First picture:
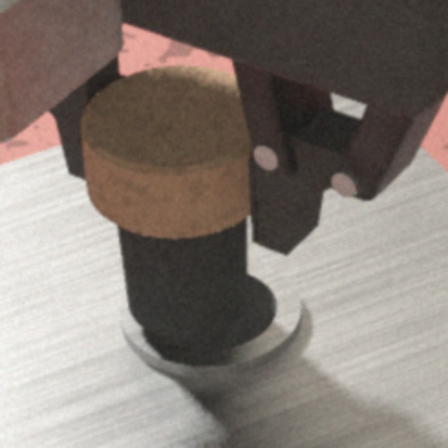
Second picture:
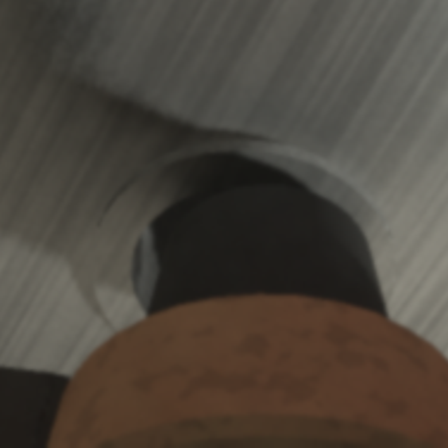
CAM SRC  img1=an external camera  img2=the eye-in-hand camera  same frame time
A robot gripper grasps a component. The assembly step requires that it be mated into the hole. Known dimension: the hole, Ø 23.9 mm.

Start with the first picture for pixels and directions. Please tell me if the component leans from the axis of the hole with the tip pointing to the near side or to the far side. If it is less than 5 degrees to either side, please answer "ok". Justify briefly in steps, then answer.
If it were straight, the component would be seen about 52° from end-on
It's seen about 51° from end-on
Its rear end leans 52 - 51 = 1° to the near side, so its tip points to the far side
Answer: ok
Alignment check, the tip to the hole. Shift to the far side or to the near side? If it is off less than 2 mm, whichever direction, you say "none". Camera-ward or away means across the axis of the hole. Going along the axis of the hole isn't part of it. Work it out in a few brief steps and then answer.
The first picture: tip at (187, 300), hole at (210, 308)
The second picture: tip at (267, 270), hole at (242, 278)
Let g be the gap along the axis, d the offset away from the first picture's camera, and s the offset to the right in the first picture
s ≈ -4.1 mm
In the first picture it looks 1.7 mm out along the axis: 0.78 g + 0.62 d = 1.7
In the second picture it looks 2.5 mm across the axis (right is positive): 0.64 d - 0.77 s = 2.5
Solving: g = 3.0 mm, d = -1.0 mm
Answer: none
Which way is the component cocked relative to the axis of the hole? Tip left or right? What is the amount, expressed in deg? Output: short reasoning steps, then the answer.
Tip at (187, 300)
30 mm back along its center line: (178, 164)
If it were straight, that would be at (178, 163)
The difference has a component of 0.6 px right
At about 5.83 px/mm, that's 0.6 / 5.83 = 0.1 mm
Its rear end leans asin(0.1 / 30) = 0° that way
Answer: 0 degrees
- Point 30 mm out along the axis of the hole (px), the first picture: (202, 173)
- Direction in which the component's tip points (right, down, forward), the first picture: [0.05, 0.79, 0.61]
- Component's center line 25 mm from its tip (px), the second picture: (266, 434)
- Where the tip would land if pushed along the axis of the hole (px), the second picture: (267, 255)
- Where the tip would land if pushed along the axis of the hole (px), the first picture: (188, 313)
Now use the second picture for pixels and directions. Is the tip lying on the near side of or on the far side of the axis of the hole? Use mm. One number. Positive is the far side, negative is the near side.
-3.3
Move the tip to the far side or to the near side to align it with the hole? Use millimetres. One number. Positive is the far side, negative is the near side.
+3.3
